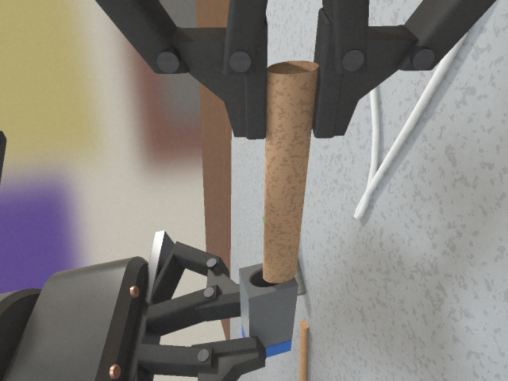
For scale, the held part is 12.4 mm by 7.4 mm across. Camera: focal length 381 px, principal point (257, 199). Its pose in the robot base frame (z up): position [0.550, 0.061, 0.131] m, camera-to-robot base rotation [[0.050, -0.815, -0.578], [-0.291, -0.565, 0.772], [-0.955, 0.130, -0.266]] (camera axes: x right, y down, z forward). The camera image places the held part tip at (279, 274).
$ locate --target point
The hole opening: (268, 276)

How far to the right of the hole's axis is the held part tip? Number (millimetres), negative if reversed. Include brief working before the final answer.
Leading end at (279, 274), hole at (268, 276)
Gap along the axis ≈ 0.1 mm
Pushed straight in, it lands at (279, 274)
Its miss has a component of 11.6 px to the right
Scale that way ≈ 2.81 px/mm
Offset = 11.6 / 2.81 = 4.1 mm
=> 4.1

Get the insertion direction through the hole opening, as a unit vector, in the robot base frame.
[-0.99, 0.08, -0.08]

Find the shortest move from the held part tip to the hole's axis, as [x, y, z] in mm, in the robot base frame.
[-0.3, 0.2, 4.4]

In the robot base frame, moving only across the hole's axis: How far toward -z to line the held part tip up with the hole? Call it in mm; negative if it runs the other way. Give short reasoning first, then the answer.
Move to the right ≈ -4.1 mm, along [0.04, -0.36, -0.93]
Move away from the viewer ≈ -1.4 mm, along [0.10, 0.93, -0.35]
z: -4.1 × -0.93 + -1.4 × -0.35 = 4.3 mm
=> -4.3

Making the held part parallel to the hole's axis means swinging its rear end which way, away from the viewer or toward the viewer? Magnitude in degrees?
0°

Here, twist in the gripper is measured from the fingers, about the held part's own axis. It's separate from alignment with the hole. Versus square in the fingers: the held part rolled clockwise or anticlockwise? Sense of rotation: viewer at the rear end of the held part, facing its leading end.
Anticlockwise

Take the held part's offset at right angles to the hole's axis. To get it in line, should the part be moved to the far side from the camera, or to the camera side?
To the camera side, 1.4 mm.

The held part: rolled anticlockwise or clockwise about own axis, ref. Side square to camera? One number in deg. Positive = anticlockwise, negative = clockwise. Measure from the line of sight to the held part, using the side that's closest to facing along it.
22
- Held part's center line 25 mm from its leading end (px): (282, 224)
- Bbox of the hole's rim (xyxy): [250, 267, 285, 286]
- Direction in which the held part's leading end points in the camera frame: [0.00, 0.76, 0.65]
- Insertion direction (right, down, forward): [0.00, 0.76, 0.65]
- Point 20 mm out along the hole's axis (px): (269, 238)
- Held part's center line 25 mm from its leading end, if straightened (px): (282, 224)
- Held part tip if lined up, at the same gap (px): (268, 276)
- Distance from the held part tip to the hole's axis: 4.4 mm
